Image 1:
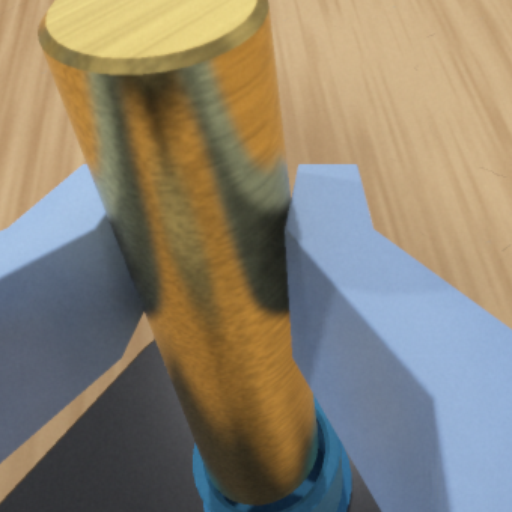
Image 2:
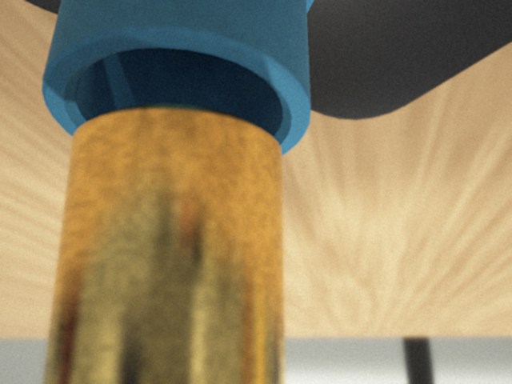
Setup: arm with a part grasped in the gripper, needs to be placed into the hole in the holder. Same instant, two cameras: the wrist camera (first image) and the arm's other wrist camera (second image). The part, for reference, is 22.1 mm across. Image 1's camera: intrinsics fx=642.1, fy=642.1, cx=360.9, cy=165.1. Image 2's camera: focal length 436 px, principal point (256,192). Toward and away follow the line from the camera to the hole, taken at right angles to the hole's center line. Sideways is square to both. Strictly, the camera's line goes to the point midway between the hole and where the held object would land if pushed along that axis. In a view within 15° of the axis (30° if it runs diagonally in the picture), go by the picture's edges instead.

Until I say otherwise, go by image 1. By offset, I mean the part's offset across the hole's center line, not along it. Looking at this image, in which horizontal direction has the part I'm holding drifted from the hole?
To the left.

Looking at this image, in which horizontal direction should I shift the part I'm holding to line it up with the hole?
To the right.

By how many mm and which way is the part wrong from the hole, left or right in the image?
1 mm left

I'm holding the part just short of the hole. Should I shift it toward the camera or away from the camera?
I should shift it away from the camera.

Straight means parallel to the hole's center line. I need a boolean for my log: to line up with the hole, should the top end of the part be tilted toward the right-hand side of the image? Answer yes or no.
no

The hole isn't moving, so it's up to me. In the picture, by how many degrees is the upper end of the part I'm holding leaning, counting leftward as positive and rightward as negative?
-2.3°

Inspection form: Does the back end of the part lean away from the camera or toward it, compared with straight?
The back end leans 6.4° away from the camera.

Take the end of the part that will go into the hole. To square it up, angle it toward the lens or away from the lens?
Away from the lens
